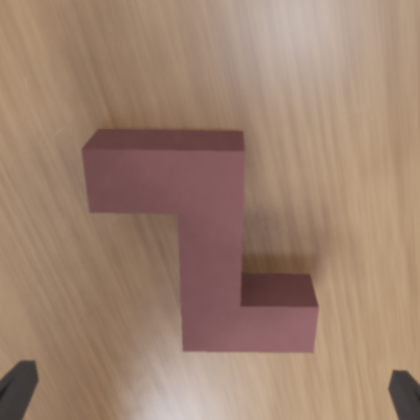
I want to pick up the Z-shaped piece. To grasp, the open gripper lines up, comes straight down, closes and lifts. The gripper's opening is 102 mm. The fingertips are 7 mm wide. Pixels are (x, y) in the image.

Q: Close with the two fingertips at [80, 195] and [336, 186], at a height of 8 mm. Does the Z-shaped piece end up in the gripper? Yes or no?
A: Yes
